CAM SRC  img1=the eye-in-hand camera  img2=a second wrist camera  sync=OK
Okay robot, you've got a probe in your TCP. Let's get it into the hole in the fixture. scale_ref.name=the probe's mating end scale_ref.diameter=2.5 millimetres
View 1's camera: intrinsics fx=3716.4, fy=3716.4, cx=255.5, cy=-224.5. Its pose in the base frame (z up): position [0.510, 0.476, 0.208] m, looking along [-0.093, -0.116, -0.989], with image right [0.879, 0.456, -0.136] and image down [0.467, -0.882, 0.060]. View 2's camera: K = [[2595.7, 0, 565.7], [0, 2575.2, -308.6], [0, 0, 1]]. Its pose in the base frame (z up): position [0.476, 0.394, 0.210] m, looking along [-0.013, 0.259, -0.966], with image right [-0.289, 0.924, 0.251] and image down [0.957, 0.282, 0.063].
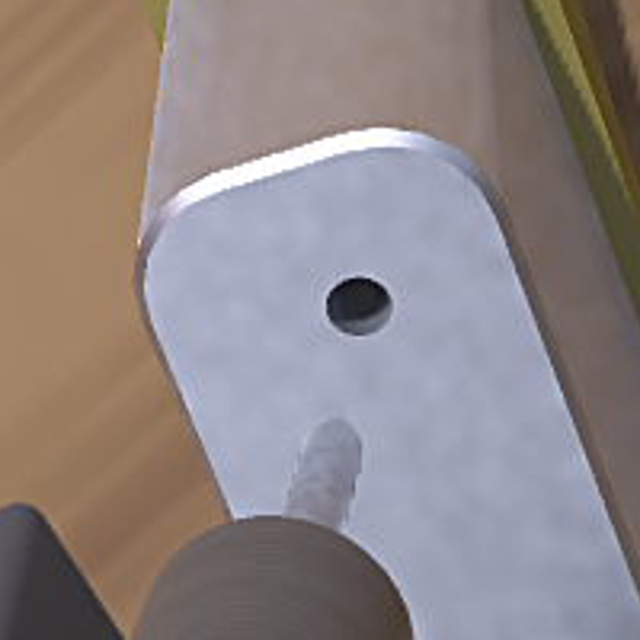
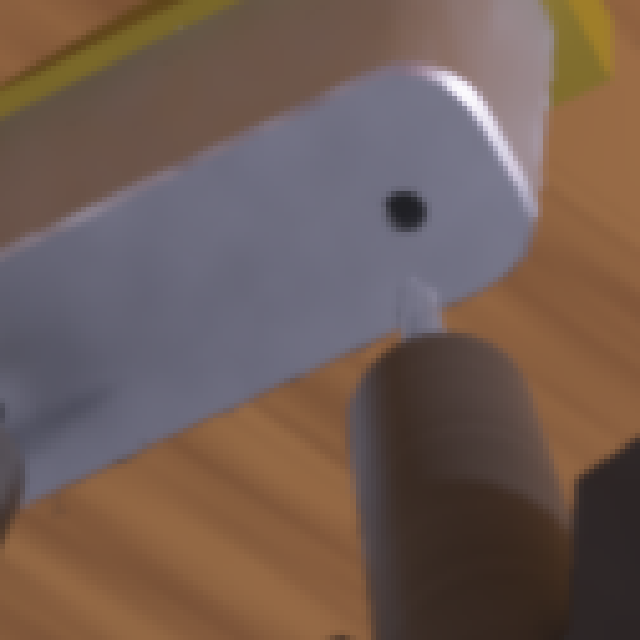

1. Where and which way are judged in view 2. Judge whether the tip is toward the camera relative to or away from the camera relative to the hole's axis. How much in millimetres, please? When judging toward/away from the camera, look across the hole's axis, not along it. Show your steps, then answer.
View 2: tip at [411, 282], hole at [404, 211]
View 1: tip at [342, 418], hole at [358, 306]
Let g be the gap along the axis, d the offset away from view 2's camera, and s the offset to the right in view 2
s ≈ 1.4 mm
In view 2 it looks 4.1 mm out along the axis: 0.41 g + 0.91 d - 0.01 s = 4.1
In view 1 it looks -0.6 mm across the axis (right is positive): 0.95 d + 0.33 s = -0.6
Solving: g = 12.5 mm, d = -1.1 mm
So: 1.1 mm toward
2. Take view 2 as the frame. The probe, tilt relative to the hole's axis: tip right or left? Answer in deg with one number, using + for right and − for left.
-7
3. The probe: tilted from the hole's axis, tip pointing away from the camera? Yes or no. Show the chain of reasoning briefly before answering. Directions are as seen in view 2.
Tip at [411, 282]
30 mm back along its center line: [453, 478]
If it were straight, that would be at [359, 546]
The difference has a component of 79.4 px toward the camera
At about 18.3 px/mm, that's 79.4 / 18.3 = 4.3 mm
Its back end leans asin(4.3 / 30) = 8° that way, so its tip points away from the camera
So: yes
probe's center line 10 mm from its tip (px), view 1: [315, 511]
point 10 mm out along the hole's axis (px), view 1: [357, 423]
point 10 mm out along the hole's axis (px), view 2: [389, 277]
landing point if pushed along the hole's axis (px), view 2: [427, 200]
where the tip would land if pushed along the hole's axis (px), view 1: [345, 273]
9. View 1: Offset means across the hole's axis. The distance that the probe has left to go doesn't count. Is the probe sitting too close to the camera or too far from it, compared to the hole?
Too close
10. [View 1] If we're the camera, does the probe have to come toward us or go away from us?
away from us
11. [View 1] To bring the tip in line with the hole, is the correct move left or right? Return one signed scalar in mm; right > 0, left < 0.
0.6
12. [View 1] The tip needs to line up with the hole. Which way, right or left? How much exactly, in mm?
0.6 mm right
